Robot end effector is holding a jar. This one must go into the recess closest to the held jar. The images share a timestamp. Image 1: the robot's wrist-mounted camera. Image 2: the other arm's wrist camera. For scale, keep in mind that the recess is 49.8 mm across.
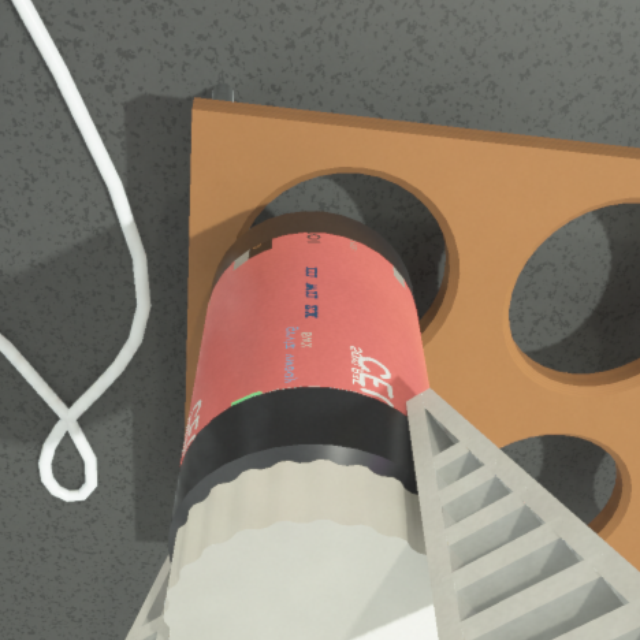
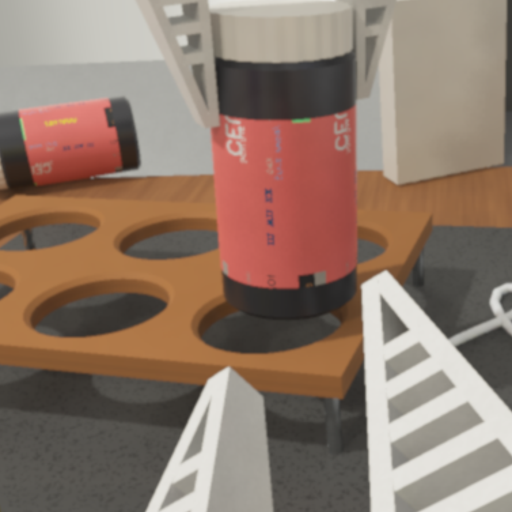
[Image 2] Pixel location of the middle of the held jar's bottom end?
(290, 293)

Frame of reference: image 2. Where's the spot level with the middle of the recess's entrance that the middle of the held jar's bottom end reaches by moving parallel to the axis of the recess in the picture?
(292, 315)

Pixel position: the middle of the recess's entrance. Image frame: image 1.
(344, 282)

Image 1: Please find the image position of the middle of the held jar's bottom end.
(312, 302)

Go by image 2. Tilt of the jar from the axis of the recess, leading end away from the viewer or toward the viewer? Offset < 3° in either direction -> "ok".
ok

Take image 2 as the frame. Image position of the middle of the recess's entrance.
(269, 315)

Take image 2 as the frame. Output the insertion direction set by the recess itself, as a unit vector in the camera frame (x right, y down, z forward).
[0.06, 0.88, 0.47]

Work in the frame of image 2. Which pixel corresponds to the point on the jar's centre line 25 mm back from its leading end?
(287, 223)

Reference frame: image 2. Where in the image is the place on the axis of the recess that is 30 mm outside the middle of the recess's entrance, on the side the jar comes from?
(260, 233)

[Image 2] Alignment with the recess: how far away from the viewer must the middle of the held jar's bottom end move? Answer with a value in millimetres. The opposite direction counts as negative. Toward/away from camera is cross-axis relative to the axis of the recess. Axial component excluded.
1.5

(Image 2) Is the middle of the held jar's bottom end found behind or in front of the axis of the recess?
In front

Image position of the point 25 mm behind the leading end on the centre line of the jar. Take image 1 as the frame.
(312, 365)

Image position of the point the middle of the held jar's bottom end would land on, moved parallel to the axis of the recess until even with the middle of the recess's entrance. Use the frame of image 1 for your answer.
(310, 285)

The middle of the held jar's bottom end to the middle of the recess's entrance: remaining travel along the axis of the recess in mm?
8.1 mm

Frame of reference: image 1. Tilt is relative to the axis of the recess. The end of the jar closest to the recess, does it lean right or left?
It leans right.

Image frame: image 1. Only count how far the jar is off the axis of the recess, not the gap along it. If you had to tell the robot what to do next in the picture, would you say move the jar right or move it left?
I'd say move it right.

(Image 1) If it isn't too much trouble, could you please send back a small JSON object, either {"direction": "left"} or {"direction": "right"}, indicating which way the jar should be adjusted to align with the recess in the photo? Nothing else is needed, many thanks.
{"direction": "right"}

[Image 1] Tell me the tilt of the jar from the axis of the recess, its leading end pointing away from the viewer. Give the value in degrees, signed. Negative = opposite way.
-1
